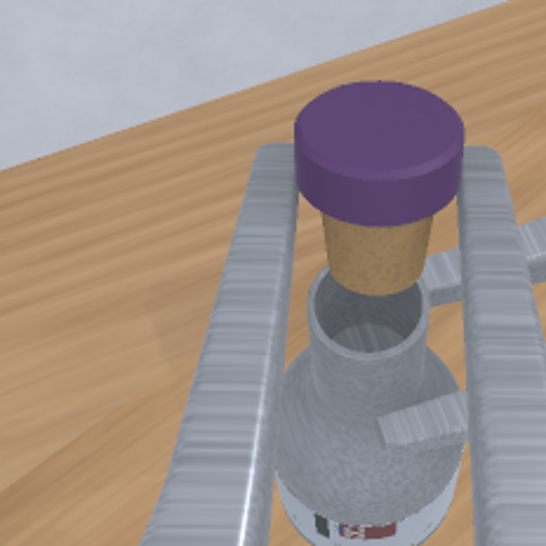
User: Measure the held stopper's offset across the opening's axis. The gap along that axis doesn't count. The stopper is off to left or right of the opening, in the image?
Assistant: Right

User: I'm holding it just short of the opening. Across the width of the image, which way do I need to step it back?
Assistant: To the left.

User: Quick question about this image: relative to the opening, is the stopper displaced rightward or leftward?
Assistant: It's displaced rightward.

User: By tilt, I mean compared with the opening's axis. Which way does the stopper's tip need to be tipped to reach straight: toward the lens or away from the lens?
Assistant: Away from the lens, by 18°.

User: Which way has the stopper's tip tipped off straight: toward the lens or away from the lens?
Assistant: Toward the lens, by 18°.

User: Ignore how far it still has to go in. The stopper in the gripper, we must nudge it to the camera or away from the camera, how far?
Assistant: To the camera, 1.3 mm.

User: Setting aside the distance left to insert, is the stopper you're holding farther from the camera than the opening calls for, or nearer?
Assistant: Farther

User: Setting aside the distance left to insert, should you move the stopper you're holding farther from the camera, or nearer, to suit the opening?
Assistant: Nearer
